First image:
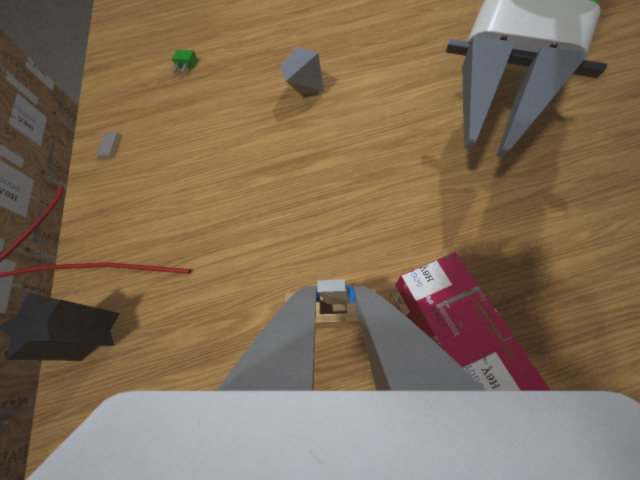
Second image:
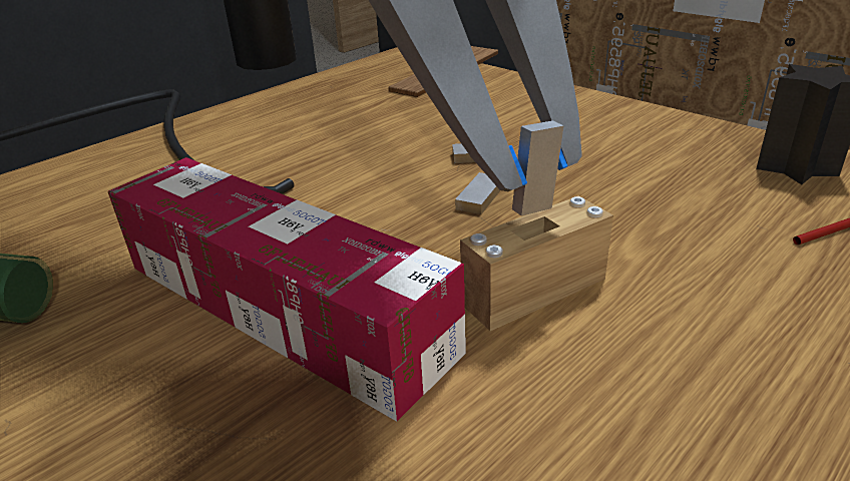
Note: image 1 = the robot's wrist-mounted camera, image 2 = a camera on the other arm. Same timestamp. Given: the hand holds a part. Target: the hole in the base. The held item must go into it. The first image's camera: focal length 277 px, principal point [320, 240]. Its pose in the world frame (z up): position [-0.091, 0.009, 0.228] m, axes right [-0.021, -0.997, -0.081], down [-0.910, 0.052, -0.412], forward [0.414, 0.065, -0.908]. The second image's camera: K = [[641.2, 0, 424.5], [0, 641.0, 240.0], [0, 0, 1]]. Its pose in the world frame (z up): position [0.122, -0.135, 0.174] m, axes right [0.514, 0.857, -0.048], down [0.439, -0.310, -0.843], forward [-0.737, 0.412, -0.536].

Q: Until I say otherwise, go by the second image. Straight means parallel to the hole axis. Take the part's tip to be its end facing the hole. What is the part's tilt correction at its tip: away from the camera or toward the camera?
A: The tip needs 4° away from the camera.

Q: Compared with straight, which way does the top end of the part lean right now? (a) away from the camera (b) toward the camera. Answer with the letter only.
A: a

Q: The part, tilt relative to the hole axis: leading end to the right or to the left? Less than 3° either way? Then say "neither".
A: left

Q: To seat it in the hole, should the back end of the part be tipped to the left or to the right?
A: left

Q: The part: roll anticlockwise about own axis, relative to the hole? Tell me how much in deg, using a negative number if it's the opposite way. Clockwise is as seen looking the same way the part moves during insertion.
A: -1

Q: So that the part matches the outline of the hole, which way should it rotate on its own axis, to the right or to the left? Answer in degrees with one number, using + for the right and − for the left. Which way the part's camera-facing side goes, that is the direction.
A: +1

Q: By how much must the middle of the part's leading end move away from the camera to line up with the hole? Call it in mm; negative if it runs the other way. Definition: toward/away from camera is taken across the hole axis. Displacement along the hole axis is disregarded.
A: +4.6

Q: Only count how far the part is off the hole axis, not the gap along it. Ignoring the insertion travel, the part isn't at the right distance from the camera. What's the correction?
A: Move it farther from the camera.

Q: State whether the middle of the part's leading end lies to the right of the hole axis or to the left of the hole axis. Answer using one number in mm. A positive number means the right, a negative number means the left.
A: -1.5
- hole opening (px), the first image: [333, 306]
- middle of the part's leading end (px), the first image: [338, 298]
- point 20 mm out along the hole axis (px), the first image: [331, 300]
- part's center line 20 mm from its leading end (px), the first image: [334, 291]
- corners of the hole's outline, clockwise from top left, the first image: [319, 299], [346, 298], [347, 313], [319, 314]
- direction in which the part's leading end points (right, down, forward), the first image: [0.18, 0.40, 0.90]
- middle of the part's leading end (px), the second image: [531, 209]
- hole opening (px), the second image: [534, 228]
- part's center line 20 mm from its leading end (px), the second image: [537, 162]
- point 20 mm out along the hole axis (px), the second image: [536, 185]
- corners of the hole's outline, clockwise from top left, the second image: [508, 229], [544, 216], [560, 226], [524, 240]
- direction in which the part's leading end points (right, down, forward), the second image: [-0.03, 0.87, 0.49]
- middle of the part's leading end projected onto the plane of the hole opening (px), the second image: [530, 233]
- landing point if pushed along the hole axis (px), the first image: [338, 302]

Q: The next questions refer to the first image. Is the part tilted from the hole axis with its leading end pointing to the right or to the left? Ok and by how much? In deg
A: right, 6°

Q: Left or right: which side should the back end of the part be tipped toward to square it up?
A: Right
